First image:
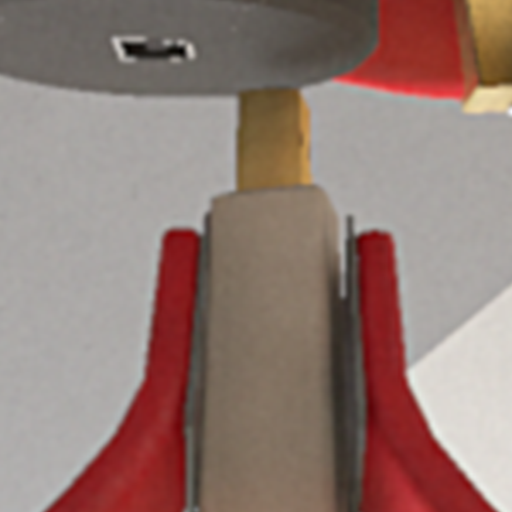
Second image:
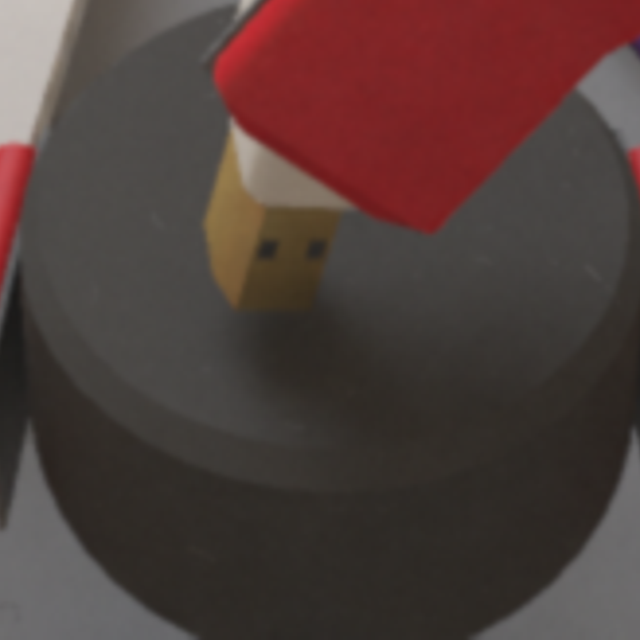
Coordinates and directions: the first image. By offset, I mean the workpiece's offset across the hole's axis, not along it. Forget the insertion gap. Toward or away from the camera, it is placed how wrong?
Too far away from the camera
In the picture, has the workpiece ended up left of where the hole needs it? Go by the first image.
No
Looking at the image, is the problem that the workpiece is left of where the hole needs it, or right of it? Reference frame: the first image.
It's right of it.
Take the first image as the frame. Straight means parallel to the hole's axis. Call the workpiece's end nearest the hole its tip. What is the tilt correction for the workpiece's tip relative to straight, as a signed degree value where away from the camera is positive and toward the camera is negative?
-14°
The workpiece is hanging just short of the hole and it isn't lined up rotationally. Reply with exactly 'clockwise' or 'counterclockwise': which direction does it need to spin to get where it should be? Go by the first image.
clockwise
